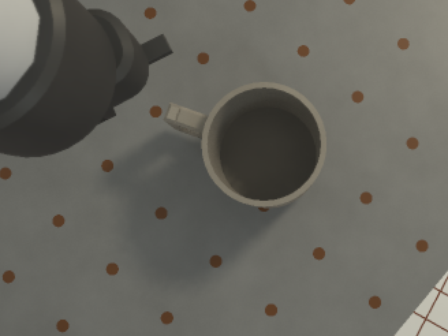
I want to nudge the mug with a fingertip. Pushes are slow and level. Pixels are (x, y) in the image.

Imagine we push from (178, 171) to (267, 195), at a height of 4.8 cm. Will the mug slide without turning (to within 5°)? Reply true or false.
false

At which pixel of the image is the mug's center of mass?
(258, 147)

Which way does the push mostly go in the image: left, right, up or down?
right
